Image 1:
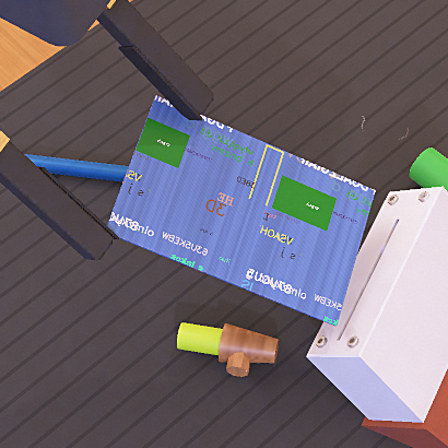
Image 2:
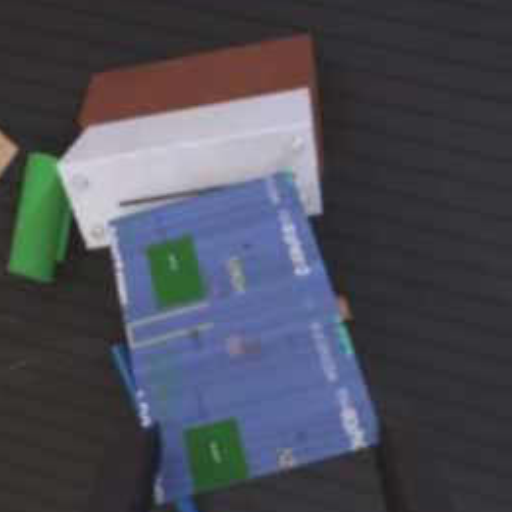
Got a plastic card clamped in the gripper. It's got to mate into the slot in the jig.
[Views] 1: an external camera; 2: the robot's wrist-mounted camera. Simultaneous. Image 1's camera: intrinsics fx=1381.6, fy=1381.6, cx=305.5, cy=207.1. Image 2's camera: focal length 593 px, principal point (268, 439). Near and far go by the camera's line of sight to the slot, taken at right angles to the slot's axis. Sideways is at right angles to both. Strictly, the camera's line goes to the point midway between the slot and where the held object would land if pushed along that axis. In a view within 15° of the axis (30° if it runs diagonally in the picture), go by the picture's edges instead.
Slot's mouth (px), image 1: (368, 278)
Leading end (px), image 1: (356, 257)
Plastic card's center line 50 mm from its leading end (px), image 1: (227, 202)
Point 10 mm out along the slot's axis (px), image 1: (353, 260)
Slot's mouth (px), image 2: (205, 191)
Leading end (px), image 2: (198, 195)
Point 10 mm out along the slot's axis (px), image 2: (201, 203)
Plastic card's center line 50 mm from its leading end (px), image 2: (236, 342)
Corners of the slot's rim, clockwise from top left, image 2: (120, 201), (292, 174), (293, 179), (121, 207)
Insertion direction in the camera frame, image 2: [0.02, -0.68, 0.74]
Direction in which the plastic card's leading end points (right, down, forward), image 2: [-0.24, -0.90, 0.37]
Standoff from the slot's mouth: 12.0 mm
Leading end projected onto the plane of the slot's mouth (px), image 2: (202, 180)
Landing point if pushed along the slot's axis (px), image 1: (375, 277)
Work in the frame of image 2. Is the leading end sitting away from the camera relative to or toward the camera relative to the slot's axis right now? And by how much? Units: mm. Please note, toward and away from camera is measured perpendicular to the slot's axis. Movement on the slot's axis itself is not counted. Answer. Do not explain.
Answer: Toward, 2.7 mm
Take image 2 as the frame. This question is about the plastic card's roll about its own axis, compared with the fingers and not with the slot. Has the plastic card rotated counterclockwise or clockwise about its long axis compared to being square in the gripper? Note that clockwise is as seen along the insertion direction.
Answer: Counterclockwise
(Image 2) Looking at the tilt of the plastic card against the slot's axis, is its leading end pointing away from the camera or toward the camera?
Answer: Toward
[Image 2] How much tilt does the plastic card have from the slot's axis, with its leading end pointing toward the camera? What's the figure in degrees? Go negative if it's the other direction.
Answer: 18.8
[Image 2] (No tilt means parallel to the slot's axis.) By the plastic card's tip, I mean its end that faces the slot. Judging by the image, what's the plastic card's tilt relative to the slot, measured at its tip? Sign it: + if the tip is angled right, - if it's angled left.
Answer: -22.3°
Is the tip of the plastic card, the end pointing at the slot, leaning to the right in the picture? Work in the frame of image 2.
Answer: No
